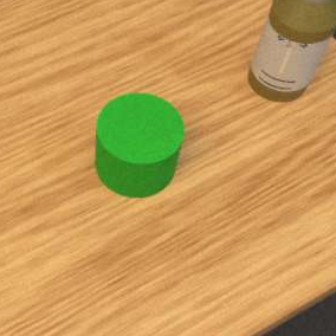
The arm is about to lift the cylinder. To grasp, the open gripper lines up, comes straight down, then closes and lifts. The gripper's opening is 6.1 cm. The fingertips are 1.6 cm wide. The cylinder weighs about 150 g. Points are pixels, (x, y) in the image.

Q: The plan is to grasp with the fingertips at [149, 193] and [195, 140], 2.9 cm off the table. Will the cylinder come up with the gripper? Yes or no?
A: No
